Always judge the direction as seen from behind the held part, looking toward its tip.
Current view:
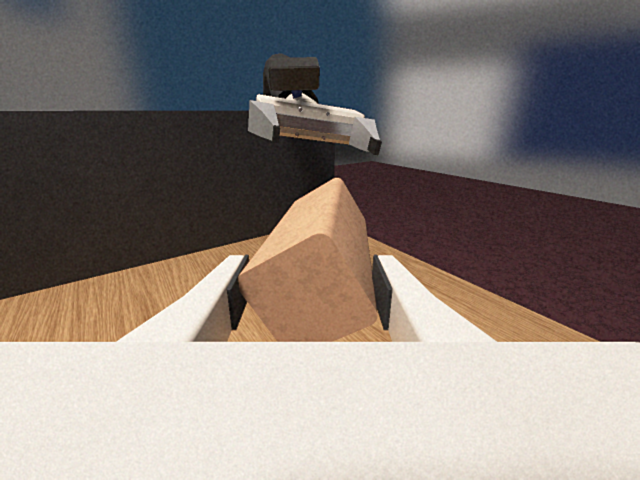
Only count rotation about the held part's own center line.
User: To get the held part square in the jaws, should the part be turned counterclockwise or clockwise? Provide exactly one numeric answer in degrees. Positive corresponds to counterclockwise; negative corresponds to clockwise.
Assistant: -32

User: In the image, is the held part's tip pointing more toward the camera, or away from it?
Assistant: away
